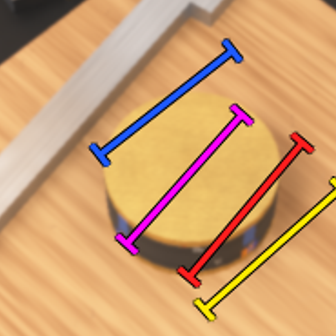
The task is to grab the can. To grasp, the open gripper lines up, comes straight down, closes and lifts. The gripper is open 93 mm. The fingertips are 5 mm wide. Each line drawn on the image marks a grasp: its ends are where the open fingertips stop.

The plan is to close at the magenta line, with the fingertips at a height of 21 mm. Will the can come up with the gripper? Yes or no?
Yes
